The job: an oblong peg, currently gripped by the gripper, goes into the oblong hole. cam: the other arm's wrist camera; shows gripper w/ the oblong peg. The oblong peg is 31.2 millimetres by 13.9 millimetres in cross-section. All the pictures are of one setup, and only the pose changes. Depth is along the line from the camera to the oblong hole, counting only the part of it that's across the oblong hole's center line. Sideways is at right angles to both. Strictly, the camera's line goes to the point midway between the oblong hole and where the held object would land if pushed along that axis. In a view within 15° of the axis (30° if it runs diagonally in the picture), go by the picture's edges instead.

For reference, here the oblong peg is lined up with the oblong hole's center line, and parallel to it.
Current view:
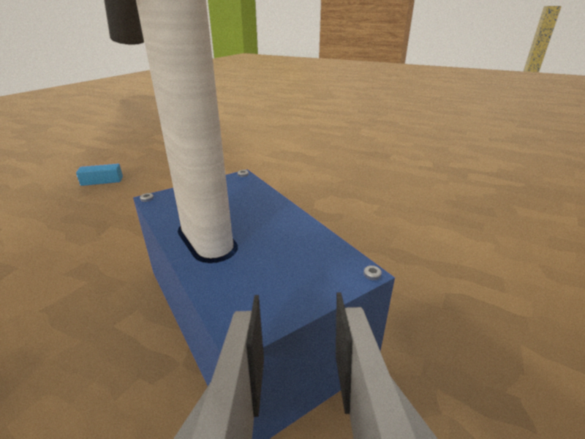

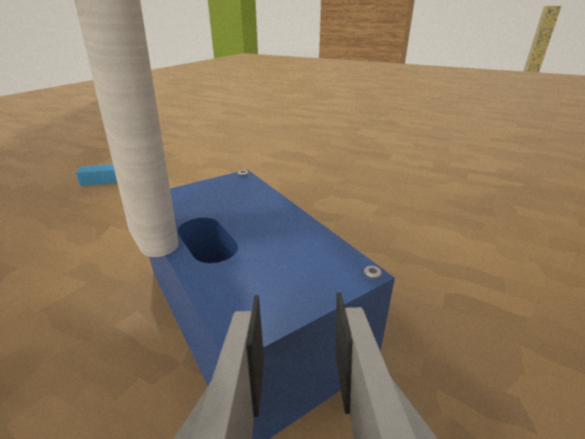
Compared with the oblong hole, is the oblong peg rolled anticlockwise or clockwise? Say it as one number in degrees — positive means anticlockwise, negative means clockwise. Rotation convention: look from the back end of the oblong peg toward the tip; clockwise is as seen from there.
2.4
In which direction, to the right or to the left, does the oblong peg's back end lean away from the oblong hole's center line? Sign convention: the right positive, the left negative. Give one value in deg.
2.3
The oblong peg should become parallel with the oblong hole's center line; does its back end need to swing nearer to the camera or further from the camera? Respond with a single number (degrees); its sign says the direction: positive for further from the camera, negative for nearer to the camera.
-0.3
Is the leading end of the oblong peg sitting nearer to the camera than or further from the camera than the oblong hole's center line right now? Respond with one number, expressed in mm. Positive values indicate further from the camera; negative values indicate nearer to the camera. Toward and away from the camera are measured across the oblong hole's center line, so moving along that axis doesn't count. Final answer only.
9
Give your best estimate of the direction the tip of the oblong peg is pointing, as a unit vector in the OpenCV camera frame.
[-0.04, 0.87, 0.50]
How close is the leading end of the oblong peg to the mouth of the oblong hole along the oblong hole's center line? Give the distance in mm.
1 mm

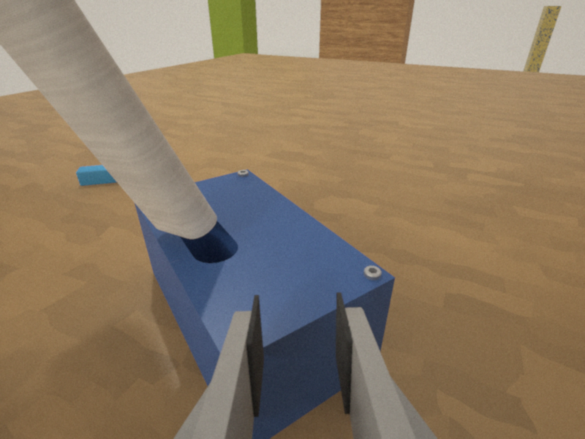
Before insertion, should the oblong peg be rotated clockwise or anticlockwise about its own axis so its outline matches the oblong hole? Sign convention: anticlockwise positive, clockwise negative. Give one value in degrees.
-23.6
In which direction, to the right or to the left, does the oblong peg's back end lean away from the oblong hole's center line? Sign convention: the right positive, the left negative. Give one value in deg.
-21.0
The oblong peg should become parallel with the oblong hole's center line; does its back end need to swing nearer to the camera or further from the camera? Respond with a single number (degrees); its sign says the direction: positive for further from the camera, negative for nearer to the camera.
5.7
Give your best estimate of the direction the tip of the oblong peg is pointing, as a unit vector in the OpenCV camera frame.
[0.31, 0.69, 0.65]
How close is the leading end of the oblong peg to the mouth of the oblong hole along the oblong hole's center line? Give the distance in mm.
9 mm

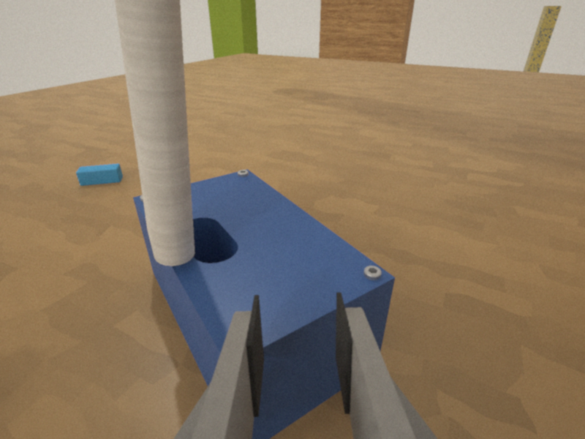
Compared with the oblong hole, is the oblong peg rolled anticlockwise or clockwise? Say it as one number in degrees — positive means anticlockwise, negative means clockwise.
-6.8
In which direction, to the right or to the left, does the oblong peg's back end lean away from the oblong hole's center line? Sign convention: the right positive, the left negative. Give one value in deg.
5.3
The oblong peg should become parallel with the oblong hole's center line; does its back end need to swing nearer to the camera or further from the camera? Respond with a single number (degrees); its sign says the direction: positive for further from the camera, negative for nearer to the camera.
2.8
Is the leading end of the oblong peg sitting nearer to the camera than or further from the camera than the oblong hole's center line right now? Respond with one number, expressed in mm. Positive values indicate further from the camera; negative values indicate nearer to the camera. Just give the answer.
-3
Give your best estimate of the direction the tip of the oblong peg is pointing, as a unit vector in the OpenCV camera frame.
[-0.11, 0.84, 0.52]
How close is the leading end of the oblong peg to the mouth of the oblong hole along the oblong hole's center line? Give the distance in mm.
4 mm

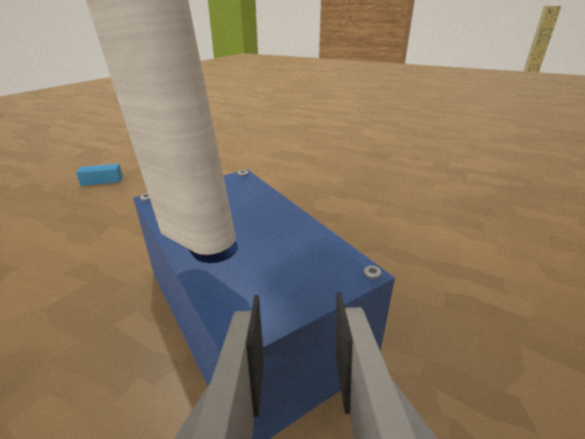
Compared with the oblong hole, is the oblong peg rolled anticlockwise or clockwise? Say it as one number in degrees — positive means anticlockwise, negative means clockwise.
16.2
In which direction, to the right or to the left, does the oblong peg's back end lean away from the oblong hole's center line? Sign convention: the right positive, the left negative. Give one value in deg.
-4.2
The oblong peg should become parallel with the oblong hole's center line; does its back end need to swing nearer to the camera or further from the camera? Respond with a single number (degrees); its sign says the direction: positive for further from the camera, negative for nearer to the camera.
-3.0
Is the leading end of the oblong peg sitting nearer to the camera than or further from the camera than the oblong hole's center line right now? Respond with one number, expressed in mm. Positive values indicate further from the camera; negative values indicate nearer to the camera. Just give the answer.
-21
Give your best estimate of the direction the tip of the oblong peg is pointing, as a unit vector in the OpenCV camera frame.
[0.08, 0.87, 0.49]
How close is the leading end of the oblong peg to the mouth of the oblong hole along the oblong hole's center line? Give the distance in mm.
17 mm

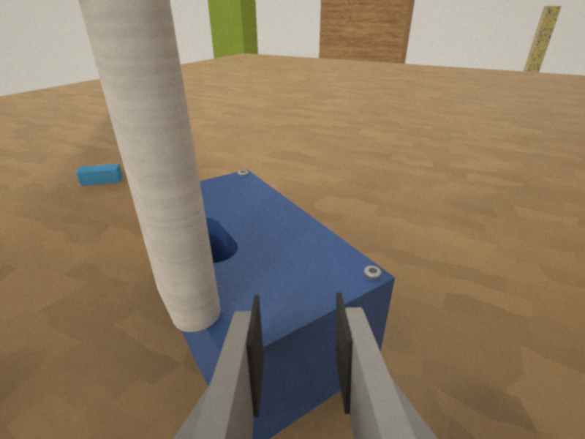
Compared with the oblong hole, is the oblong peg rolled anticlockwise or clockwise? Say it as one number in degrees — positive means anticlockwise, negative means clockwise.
0.0
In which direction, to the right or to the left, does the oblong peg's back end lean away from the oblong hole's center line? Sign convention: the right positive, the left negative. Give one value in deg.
-0.4
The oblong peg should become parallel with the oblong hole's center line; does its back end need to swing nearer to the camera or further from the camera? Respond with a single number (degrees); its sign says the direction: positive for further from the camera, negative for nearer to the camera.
-1.6
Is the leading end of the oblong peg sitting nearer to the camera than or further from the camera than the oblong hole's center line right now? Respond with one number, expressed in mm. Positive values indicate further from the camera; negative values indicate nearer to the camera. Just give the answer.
-33
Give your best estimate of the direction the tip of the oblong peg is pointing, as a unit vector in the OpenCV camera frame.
[0.01, 0.87, 0.49]
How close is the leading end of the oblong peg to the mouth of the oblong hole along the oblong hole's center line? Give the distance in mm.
1 mm

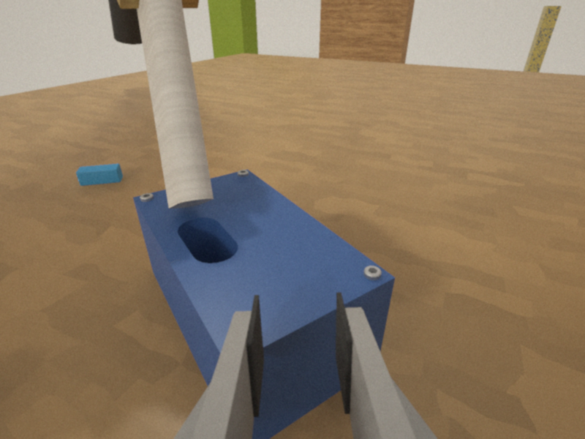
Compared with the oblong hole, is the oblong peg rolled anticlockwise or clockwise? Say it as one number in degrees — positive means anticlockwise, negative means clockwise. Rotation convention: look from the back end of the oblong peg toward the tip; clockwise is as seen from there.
0.0
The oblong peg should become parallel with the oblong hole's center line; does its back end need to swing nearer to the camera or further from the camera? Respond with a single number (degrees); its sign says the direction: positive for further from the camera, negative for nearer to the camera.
-32.4
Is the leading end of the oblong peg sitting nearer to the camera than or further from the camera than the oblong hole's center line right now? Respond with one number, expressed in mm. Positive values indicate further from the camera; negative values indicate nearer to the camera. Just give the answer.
14
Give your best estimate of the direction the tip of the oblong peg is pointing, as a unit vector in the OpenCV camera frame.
[0.16, 0.99, 0.00]
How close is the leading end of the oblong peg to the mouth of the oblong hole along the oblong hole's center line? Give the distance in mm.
9 mm

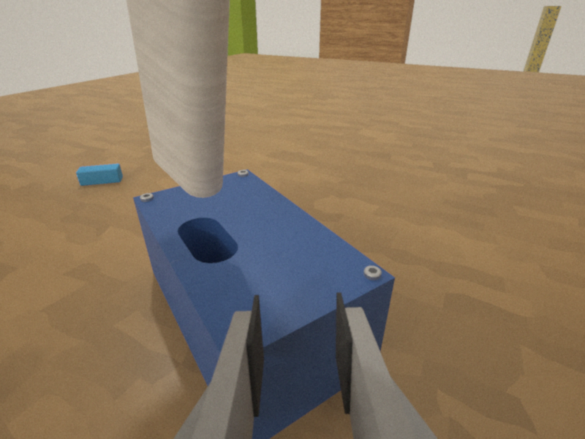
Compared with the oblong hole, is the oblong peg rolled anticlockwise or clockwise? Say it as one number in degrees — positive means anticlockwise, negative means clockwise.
15.1
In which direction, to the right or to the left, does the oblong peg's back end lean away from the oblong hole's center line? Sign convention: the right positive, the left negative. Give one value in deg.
4.1
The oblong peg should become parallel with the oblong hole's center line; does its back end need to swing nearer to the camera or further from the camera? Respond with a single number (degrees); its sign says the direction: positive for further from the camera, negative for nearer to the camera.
22.1
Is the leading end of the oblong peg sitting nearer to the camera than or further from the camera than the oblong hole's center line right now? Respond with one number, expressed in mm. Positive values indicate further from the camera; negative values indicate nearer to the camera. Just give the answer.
2
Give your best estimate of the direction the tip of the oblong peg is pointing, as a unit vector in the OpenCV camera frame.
[-0.19, 0.62, 0.76]
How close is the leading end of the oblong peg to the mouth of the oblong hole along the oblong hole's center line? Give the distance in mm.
30 mm
